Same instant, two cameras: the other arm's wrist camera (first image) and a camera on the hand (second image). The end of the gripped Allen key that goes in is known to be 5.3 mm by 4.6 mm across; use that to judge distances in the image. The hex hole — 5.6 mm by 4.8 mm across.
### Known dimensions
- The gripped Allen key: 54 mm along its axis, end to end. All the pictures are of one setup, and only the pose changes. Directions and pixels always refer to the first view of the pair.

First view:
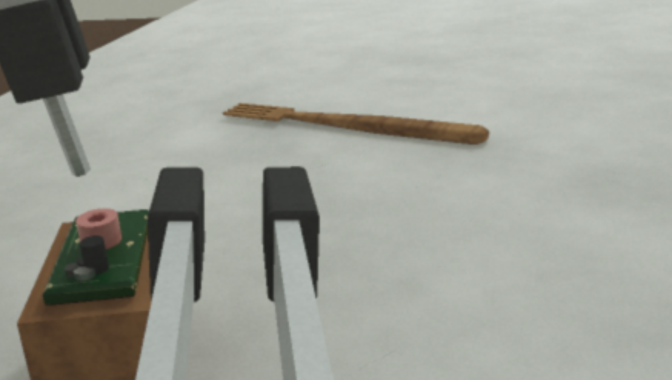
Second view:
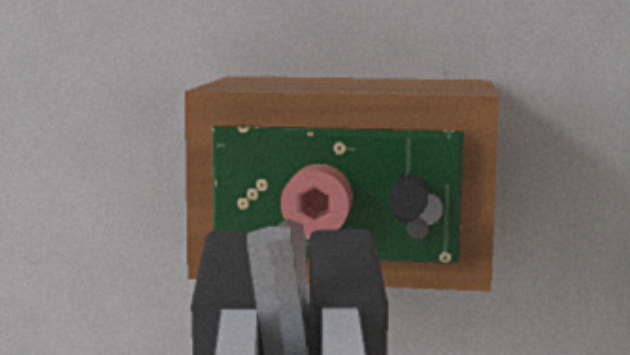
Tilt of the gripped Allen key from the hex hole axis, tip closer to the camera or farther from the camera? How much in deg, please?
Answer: 7° farther

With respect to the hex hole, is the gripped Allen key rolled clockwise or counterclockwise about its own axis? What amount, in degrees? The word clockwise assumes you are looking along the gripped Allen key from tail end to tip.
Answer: 7° counterclockwise

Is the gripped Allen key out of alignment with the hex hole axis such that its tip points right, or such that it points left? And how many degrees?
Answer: 9° right
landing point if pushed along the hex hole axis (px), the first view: [89, 214]

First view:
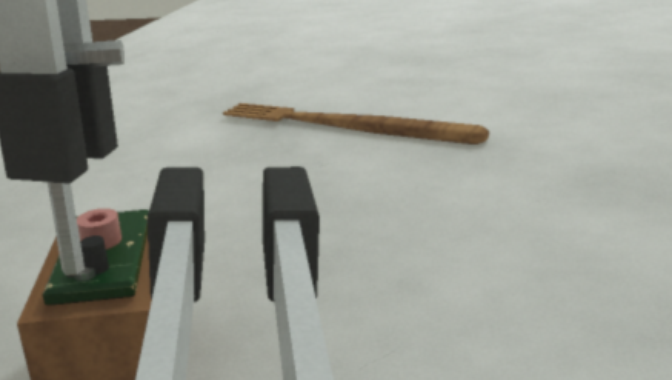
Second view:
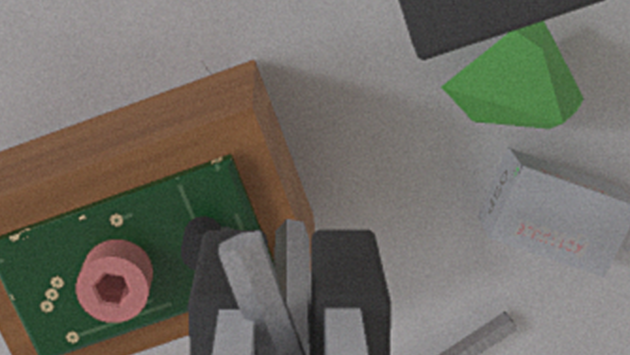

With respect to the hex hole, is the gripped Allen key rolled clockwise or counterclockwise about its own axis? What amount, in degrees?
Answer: 1° clockwise

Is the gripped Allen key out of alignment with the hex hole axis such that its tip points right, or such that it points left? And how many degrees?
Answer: 2° left
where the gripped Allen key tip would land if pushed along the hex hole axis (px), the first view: [74, 273]
